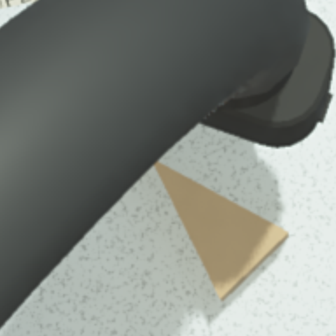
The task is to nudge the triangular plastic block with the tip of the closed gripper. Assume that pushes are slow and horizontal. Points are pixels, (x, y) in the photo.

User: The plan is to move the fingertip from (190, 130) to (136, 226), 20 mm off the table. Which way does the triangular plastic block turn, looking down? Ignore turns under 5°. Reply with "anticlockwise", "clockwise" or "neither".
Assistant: anticlockwise
